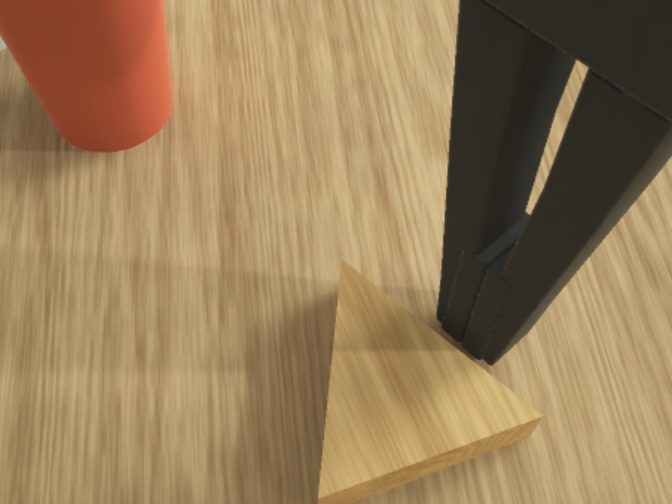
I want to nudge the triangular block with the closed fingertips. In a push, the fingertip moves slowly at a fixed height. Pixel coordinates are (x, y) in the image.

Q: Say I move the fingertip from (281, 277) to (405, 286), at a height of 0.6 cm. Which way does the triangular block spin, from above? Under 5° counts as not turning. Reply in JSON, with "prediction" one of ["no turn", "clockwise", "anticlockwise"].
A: {"prediction": "clockwise"}
